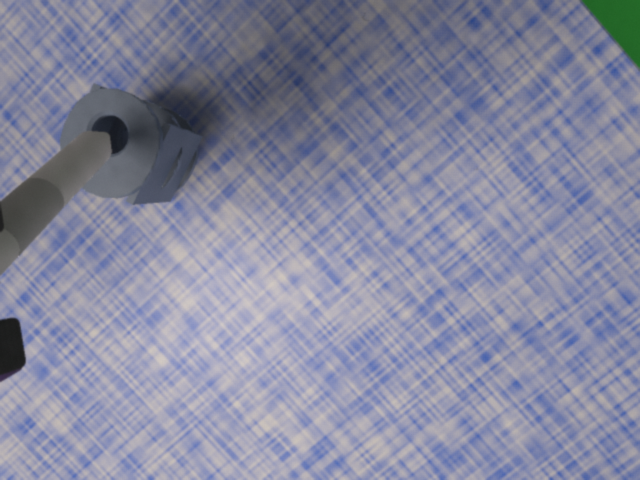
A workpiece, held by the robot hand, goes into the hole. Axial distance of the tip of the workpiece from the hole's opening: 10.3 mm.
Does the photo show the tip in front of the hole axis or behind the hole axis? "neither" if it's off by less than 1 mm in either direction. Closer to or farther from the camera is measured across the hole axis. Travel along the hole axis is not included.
in front

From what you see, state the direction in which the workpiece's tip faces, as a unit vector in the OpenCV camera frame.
[0.00, -0.56, 0.83]

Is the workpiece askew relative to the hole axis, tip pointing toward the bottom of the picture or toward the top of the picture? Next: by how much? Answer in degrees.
up, 26°

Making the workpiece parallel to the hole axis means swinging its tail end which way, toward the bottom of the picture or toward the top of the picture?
up

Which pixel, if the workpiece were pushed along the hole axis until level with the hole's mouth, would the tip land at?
(120, 139)

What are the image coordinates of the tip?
(105, 136)

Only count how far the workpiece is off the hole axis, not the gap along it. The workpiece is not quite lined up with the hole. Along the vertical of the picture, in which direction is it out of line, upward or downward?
Downward

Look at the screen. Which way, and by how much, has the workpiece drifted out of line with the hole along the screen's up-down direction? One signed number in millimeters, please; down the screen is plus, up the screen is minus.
+1 mm

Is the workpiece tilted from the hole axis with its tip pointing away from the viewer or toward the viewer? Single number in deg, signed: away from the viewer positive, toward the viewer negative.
10

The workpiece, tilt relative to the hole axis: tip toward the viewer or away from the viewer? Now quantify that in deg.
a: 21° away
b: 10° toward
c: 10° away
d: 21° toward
c

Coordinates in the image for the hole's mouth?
(108, 134)
